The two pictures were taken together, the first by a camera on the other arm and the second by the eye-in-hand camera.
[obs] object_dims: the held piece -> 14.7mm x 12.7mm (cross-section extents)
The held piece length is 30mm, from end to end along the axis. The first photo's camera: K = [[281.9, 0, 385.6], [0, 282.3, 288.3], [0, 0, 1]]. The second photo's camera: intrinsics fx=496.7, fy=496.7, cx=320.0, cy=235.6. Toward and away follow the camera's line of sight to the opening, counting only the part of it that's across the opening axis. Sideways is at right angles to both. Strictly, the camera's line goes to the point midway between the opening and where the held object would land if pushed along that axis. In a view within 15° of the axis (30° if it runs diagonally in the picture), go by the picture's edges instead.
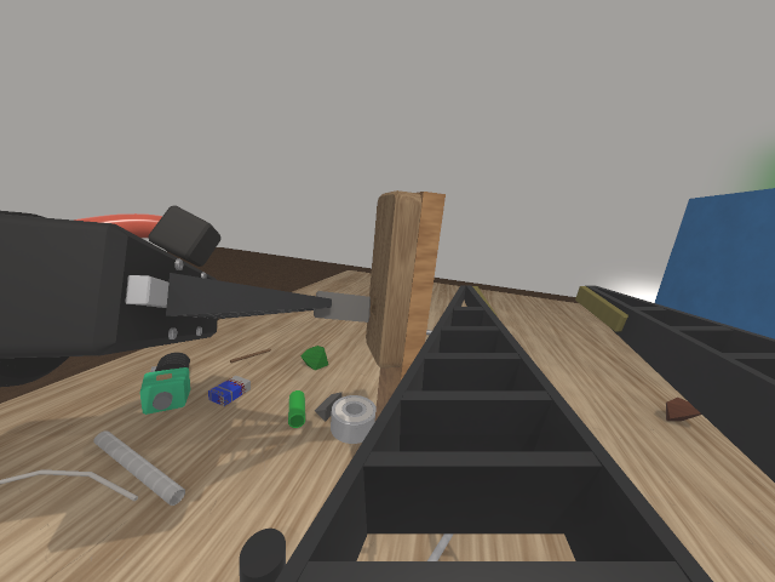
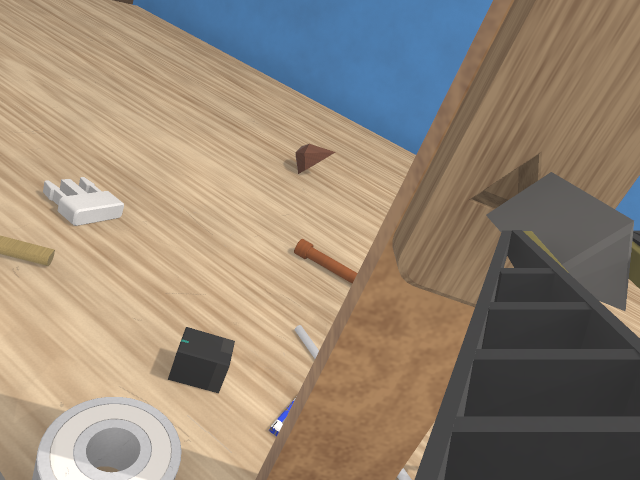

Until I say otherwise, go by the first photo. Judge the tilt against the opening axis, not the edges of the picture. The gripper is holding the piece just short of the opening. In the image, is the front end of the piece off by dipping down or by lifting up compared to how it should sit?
down
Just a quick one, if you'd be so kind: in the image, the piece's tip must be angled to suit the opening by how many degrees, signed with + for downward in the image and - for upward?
-6°
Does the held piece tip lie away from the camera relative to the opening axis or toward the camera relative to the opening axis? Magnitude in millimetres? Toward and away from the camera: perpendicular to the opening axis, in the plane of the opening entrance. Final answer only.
Toward, 1 mm
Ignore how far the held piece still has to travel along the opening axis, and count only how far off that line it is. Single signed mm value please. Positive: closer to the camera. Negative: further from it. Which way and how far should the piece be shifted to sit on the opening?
-1
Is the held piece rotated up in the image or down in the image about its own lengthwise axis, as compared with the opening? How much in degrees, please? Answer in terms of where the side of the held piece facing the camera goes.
Down, 1°
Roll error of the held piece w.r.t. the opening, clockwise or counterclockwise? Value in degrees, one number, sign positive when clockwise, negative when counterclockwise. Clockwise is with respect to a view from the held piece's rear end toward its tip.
1
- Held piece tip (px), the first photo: x=368, y=310
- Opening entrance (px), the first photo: x=373, y=307
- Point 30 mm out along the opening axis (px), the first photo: x=321, y=307
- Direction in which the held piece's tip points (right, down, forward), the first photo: [0.96, 0.12, 0.26]
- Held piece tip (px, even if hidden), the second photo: x=527, y=208
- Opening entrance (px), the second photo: x=515, y=193
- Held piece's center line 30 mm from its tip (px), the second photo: x=601, y=272
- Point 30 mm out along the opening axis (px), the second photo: x=583, y=267
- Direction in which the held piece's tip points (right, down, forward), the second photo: [0.03, -0.36, 0.93]
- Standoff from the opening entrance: 3 mm
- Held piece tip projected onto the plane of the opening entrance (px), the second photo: x=521, y=202
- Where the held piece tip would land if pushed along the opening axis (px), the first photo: x=374, y=310
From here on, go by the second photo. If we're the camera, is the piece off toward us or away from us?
away from us
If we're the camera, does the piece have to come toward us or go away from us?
toward us
